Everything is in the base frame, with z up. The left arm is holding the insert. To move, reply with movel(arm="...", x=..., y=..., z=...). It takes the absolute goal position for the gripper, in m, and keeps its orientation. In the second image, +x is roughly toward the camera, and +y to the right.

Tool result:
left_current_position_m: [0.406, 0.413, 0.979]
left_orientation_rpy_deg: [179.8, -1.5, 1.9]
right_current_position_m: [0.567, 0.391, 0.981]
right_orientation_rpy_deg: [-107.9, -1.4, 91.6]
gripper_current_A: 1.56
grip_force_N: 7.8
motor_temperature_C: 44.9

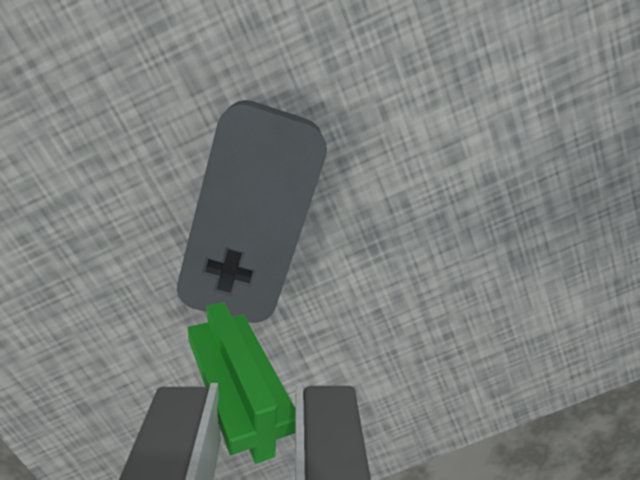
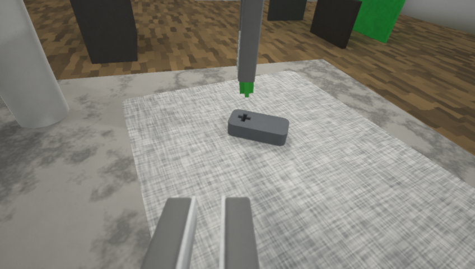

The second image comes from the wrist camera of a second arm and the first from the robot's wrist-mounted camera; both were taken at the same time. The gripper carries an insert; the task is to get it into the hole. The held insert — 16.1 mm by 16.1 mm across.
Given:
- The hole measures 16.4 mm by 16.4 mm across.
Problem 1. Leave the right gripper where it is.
movel(arm="right", x=0.567, y=0.391, z=0.981)
